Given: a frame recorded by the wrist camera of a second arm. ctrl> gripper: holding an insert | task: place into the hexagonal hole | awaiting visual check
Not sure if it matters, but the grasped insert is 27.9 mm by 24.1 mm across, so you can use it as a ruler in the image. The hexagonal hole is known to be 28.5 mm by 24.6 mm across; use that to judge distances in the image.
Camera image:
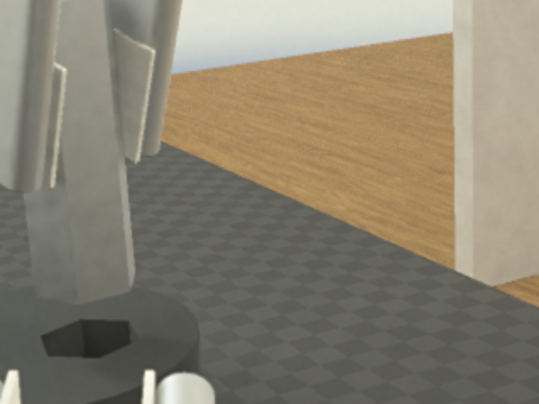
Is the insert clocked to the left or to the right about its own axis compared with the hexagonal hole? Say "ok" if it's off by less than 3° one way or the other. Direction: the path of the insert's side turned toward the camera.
Left
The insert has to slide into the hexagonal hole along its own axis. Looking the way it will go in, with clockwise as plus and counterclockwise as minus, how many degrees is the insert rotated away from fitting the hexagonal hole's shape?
+17°
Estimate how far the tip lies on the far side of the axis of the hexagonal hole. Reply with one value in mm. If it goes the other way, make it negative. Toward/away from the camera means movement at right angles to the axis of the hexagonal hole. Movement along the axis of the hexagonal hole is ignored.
-6
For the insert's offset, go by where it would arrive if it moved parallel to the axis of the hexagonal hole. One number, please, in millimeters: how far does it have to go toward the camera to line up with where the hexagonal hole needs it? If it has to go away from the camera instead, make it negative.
-6 mm
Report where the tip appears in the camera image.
[86, 284]
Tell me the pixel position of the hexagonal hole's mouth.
[89, 337]
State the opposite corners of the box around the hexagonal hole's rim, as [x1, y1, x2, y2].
[41, 319, 138, 358]
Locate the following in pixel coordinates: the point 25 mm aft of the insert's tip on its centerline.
[76, 191]
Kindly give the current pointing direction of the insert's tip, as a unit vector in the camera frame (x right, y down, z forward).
[0.07, 0.96, 0.26]
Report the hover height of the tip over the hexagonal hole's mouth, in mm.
18
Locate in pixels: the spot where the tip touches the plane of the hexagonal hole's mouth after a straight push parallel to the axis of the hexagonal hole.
[93, 346]
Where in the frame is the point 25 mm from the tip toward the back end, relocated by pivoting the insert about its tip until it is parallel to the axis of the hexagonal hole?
[76, 191]
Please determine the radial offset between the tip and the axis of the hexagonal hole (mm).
6
